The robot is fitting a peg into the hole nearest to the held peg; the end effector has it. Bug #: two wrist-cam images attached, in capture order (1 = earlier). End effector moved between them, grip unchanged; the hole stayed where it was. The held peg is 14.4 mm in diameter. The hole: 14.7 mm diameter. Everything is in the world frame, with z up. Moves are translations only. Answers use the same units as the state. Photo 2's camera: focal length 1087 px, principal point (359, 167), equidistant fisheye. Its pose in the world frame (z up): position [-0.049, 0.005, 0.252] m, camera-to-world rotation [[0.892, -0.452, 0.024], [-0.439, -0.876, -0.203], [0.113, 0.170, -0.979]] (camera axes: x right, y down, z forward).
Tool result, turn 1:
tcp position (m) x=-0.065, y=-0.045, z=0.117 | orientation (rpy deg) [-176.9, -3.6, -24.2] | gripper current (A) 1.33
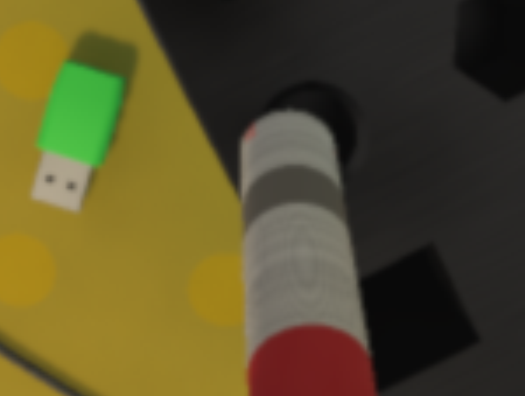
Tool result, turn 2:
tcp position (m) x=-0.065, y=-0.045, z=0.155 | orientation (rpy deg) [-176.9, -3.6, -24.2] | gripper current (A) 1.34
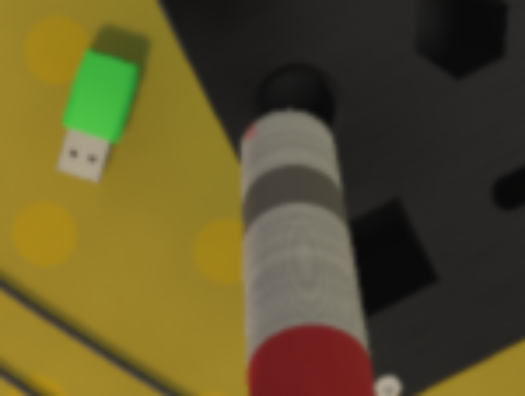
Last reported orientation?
[-176.9, -3.6, -24.2]
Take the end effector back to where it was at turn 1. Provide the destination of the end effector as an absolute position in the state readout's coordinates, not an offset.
x=-0.065, y=-0.045, z=0.117
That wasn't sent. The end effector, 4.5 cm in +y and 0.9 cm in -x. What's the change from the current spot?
x=-0.009, y=0.045, z=0.000
